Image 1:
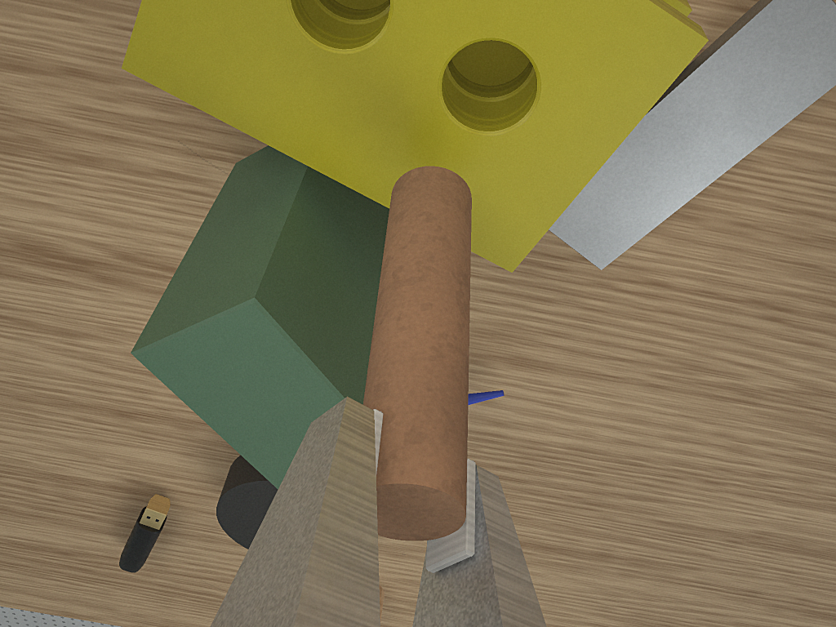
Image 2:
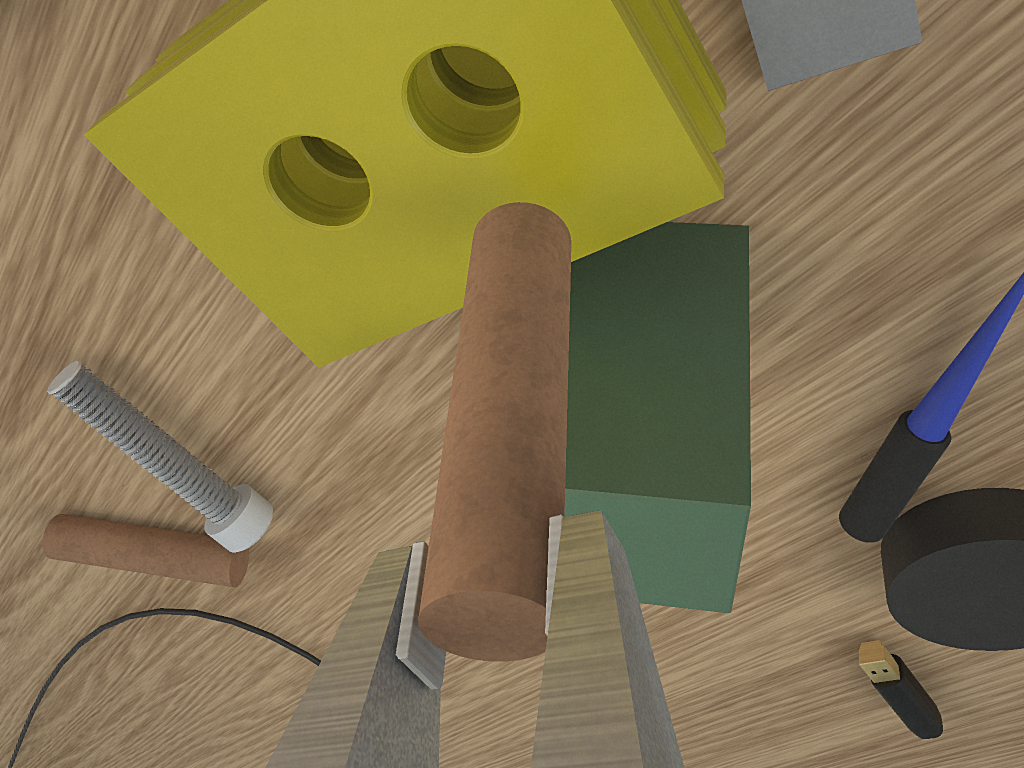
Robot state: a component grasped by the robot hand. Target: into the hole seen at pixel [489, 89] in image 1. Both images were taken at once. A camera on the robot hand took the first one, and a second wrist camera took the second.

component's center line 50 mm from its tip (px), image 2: [499, 508]
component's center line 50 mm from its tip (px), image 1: [414, 416]
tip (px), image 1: [431, 199]
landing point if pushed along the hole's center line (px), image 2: [533, 202]
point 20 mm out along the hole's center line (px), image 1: [486, 140]
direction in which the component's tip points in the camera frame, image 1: [0.06, -0.73, 0.68]
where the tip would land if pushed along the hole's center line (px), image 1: [435, 169]
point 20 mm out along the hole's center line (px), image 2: [431, 176]
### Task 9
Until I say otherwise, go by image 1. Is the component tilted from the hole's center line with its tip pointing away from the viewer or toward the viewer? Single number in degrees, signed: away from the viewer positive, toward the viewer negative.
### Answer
-6
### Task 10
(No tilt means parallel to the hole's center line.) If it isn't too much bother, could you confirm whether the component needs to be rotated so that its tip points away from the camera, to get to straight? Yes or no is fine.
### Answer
Yes
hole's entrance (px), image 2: [462, 104]
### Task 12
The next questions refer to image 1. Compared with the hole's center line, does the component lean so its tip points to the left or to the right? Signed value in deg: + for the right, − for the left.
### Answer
-2
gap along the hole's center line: 11 mm
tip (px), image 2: [522, 243]
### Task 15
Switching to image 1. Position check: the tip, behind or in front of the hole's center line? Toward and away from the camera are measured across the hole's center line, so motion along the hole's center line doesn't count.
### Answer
behind
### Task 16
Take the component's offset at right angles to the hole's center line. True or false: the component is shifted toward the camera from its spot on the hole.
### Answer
False
